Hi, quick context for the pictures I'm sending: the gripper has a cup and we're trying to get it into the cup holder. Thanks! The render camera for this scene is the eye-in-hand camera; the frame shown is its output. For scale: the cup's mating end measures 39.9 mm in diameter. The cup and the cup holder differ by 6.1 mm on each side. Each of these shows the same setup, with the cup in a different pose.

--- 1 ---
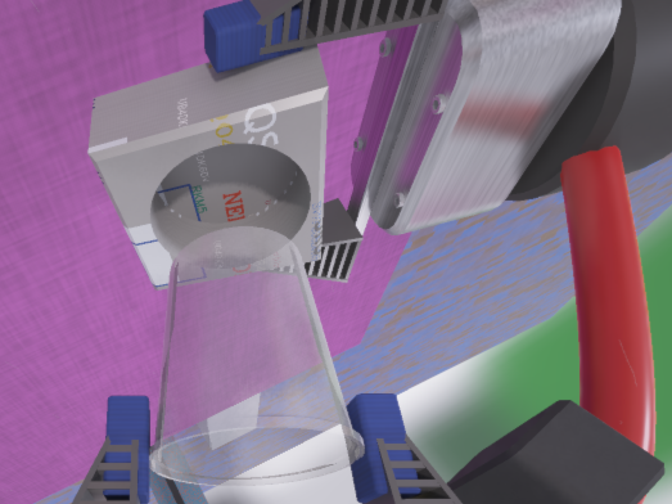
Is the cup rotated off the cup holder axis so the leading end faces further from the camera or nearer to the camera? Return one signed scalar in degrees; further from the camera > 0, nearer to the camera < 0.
0
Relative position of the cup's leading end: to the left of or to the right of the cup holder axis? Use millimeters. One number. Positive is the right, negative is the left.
0.0
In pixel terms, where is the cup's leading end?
(234, 275)

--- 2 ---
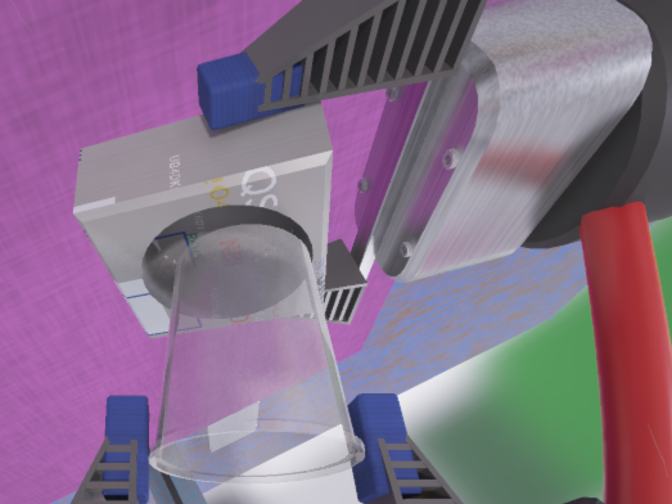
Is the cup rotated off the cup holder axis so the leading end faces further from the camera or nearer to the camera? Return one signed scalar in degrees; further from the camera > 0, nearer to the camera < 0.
-1
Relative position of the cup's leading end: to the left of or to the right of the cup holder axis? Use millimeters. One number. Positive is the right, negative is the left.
4.8
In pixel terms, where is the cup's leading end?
(241, 272)

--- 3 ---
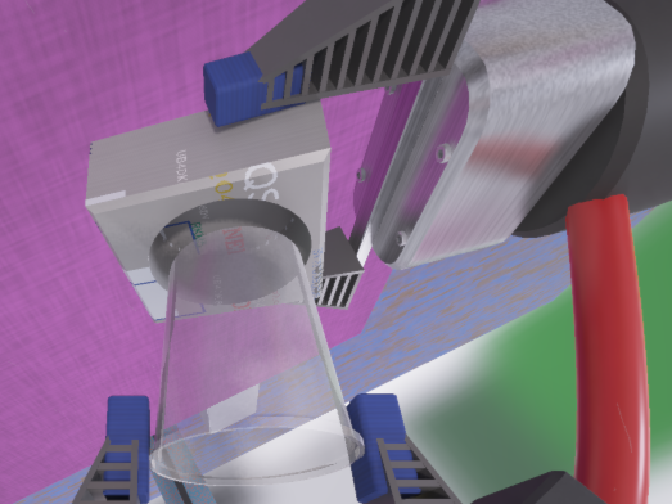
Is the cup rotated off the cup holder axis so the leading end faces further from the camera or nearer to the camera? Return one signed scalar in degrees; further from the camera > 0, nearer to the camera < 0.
2
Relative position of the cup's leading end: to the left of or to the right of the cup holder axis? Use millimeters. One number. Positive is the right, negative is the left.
1.5
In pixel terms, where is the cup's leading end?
(234, 275)

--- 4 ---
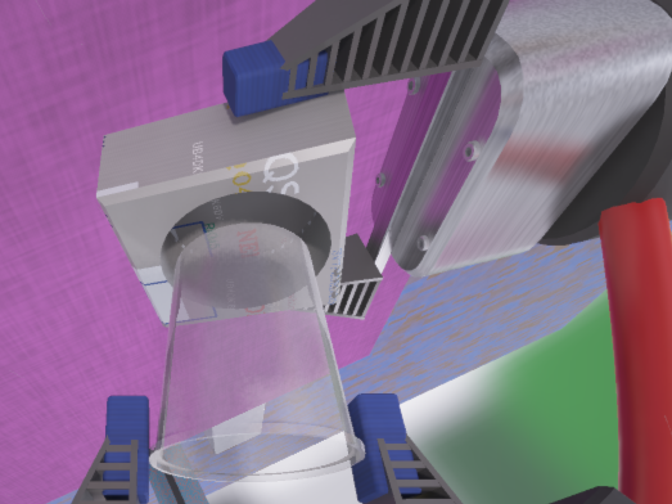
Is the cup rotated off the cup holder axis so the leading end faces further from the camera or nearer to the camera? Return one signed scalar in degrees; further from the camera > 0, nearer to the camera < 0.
-3
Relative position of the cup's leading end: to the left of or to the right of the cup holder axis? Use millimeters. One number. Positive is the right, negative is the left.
-0.9
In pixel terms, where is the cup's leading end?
(241, 270)
